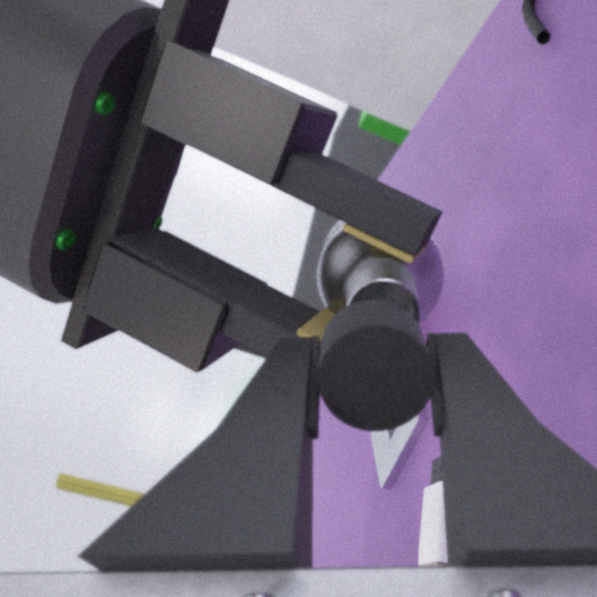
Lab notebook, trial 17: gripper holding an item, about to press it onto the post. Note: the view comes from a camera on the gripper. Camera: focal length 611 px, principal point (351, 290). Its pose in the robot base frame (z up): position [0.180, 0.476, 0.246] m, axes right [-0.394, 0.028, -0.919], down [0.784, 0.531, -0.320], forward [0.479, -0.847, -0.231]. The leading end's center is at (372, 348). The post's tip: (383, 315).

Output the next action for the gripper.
Tilt the item's back end 2° to the left, pivoting on its leading end. Move the item 3 mm to the right and 1 mm toward the viewer. Then guide it straight on.
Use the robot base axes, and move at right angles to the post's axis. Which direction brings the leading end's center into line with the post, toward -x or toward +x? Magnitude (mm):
3 mm -x
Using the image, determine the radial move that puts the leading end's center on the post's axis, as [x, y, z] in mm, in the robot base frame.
[-2.5, -0.3, -1.8]
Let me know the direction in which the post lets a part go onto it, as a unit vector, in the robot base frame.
[0.21, -0.97, -0.14]
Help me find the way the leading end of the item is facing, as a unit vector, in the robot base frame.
[0.22, -0.97, -0.11]
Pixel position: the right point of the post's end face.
(421, 313)
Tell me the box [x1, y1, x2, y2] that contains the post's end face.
[345, 279, 420, 349]
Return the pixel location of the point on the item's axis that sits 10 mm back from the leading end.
(375, 369)
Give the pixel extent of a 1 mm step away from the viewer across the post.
4.1
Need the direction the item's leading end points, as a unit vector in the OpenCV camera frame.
[-0.02, -0.31, 0.95]
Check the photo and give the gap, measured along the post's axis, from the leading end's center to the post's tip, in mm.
15
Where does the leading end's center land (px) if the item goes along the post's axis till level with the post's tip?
(371, 321)
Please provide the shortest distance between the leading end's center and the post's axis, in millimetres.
3
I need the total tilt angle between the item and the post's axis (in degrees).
2
